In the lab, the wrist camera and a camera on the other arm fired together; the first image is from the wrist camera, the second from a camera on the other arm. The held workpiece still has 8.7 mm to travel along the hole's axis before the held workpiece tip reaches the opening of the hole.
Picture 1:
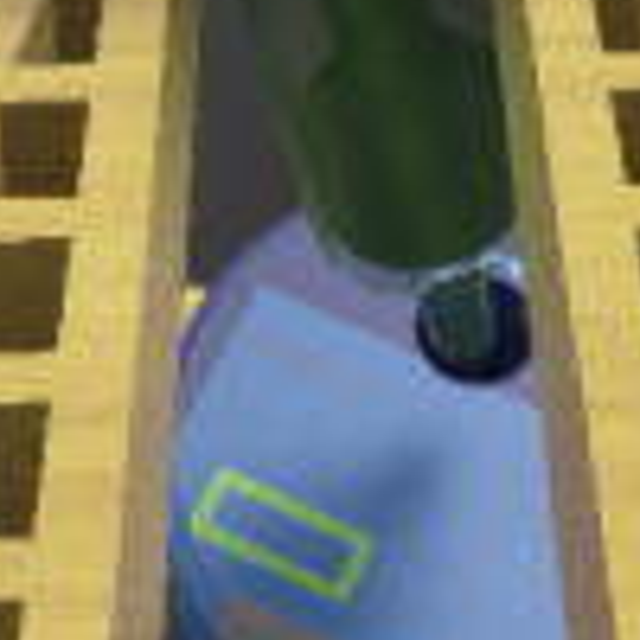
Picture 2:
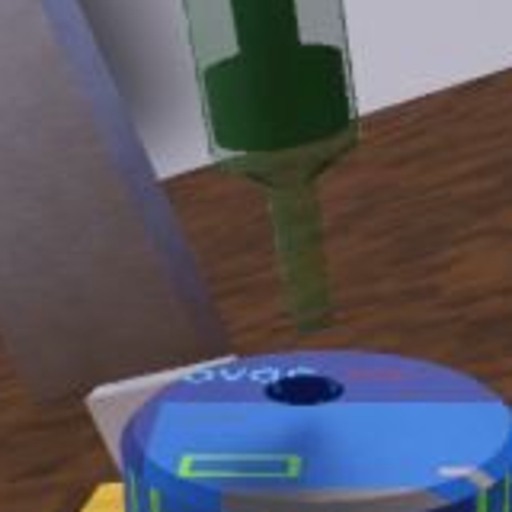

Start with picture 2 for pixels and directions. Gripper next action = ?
Swing the held workpiece's rear end 7° right and 3° farther from the camera, pivoting on its tip. Move the held workpiece 4.9 mm farther from the camera. Then slide it straight in.

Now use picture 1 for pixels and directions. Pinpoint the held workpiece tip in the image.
[462, 334]

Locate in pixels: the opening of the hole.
[476, 329]

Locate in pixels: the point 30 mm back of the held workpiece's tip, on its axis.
[392, 62]

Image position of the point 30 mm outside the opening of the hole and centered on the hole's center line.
[484, 73]

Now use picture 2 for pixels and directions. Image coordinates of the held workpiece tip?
[313, 323]

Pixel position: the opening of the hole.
[304, 390]

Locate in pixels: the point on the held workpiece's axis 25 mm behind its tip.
[271, 57]

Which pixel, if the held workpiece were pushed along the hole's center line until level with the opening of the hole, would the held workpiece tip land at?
[314, 409]

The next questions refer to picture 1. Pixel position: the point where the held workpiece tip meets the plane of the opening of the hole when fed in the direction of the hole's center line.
[461, 401]

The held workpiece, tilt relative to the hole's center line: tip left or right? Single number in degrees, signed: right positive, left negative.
8

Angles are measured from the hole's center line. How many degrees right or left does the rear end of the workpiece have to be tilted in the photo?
8° right.
